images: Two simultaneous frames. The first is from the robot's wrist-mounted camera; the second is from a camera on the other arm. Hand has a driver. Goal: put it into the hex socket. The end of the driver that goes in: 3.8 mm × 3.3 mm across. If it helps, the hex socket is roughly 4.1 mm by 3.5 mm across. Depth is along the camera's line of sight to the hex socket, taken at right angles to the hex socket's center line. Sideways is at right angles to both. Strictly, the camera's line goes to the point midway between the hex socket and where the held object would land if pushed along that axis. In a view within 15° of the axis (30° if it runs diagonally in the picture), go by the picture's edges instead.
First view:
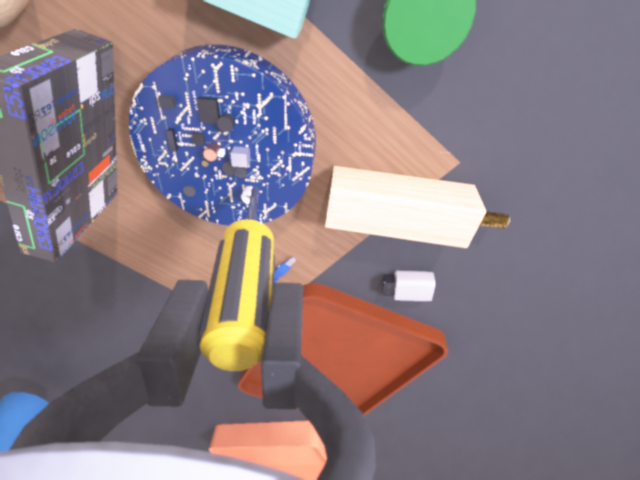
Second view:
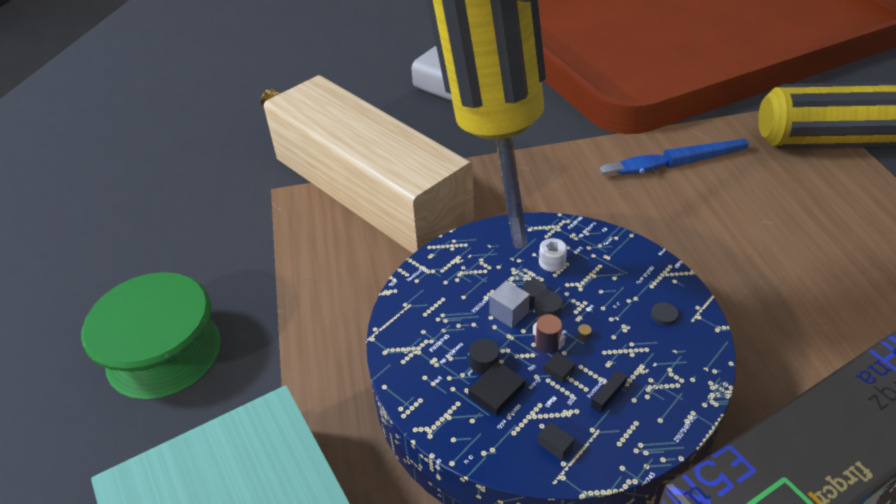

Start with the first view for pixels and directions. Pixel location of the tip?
(255, 189)

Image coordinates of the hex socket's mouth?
(248, 198)

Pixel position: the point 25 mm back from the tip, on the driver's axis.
(251, 220)

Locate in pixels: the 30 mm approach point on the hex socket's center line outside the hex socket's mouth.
(232, 237)

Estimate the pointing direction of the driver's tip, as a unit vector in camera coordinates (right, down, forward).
[-0.06, -0.63, 0.77]

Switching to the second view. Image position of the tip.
(520, 244)

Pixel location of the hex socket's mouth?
(553, 246)

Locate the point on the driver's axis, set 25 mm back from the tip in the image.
(507, 162)

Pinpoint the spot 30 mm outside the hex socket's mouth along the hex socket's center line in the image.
(561, 151)

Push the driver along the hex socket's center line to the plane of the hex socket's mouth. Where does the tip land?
(519, 254)

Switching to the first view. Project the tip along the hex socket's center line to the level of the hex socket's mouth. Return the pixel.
(256, 185)

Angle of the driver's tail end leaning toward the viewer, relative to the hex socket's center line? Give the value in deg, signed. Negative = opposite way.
5.3

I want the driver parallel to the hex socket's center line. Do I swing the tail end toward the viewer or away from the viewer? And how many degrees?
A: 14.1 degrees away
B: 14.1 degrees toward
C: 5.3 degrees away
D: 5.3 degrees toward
C

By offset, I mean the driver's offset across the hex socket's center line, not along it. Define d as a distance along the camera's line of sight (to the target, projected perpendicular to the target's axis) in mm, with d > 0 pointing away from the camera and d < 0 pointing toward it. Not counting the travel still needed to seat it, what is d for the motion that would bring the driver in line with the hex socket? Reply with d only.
9.1

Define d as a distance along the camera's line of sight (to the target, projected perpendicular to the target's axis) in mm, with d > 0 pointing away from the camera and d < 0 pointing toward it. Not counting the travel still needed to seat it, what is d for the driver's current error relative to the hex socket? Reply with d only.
-9.1

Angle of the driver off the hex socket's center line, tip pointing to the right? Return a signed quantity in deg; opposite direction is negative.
-7.2
